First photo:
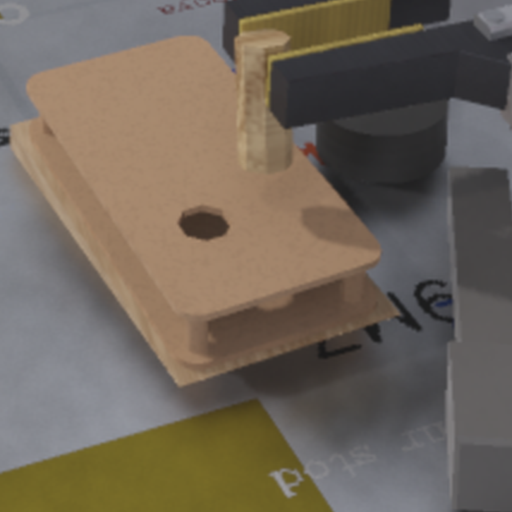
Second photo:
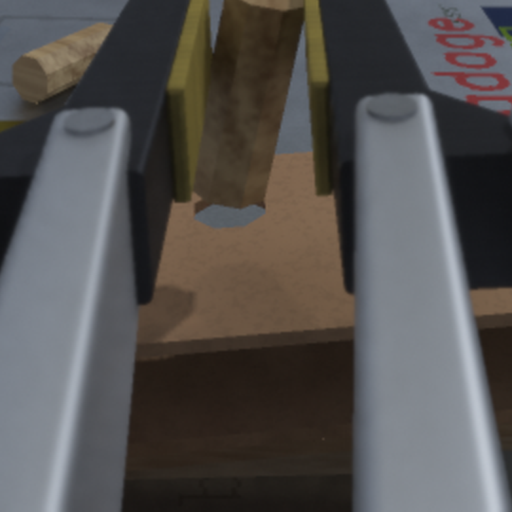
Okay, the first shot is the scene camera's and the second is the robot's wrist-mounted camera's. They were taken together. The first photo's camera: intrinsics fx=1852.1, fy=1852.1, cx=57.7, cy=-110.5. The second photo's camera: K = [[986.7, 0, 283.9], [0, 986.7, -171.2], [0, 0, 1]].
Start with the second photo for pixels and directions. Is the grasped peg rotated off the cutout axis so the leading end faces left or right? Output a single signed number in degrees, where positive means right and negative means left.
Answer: -14

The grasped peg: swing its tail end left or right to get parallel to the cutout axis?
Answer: left

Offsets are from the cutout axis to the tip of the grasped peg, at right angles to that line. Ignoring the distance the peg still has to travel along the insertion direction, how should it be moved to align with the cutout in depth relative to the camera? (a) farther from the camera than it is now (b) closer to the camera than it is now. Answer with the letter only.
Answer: a

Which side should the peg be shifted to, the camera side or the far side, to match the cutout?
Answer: The far side, 14.8 mm.

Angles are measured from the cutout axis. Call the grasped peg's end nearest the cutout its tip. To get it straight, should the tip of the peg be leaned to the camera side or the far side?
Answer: Lean it 4° to the camera side.

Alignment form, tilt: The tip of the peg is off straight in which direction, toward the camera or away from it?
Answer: The tip is off straight by 4° away from the camera.
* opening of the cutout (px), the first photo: [204, 222]
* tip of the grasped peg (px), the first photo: [265, 163]
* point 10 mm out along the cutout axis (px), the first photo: [205, 187]
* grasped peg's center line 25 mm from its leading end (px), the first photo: [263, 56]
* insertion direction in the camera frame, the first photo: [0.02, 0.87, 0.50]
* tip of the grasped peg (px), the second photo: [226, 184]
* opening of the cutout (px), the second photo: [229, 208]
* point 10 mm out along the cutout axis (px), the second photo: [226, 148]
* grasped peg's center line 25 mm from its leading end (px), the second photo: [260, 20]
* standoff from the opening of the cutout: 11.8 mm
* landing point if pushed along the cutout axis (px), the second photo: [230, 261]
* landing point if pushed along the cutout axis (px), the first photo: [264, 204]
